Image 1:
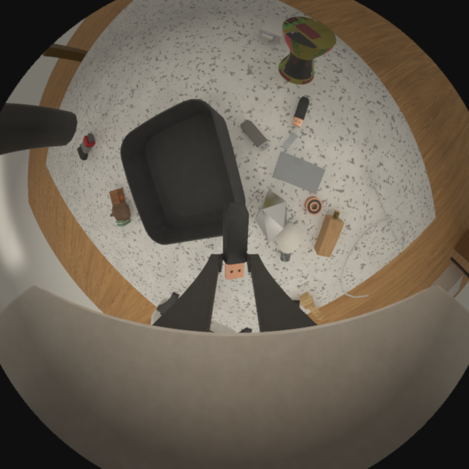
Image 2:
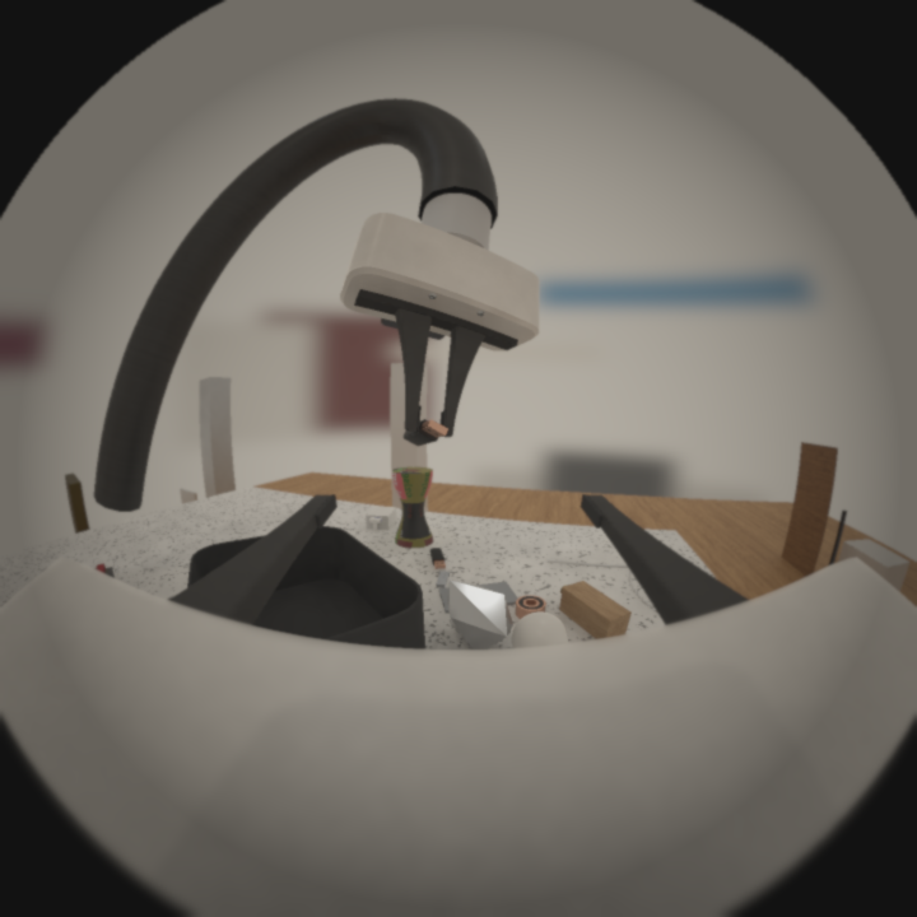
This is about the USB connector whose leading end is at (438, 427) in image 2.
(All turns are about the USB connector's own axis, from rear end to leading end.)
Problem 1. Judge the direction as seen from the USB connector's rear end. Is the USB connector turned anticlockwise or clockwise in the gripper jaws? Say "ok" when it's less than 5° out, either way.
anticlockwise
